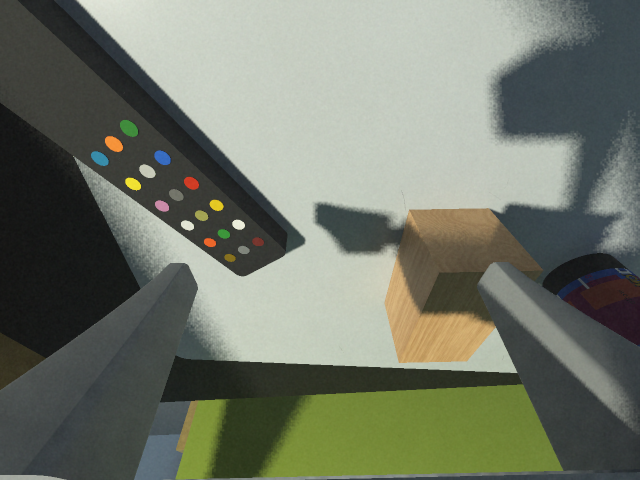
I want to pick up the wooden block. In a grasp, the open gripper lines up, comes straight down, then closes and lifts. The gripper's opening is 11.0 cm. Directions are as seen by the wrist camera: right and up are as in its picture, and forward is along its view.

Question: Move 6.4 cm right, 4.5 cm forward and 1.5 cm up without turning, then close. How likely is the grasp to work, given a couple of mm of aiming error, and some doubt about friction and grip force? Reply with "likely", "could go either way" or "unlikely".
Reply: likely
